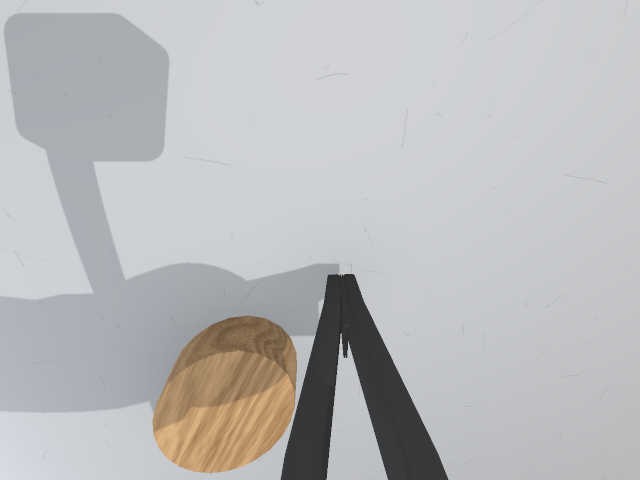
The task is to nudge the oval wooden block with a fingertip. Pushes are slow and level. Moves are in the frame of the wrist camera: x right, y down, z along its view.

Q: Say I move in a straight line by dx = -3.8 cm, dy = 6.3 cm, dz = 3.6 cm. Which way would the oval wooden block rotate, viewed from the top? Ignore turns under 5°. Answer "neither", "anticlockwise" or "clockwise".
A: clockwise

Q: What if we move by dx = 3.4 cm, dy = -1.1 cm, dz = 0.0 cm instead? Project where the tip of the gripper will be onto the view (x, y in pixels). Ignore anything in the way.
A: (413, 266)

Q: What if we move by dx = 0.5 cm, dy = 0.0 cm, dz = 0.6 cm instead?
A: (350, 288)
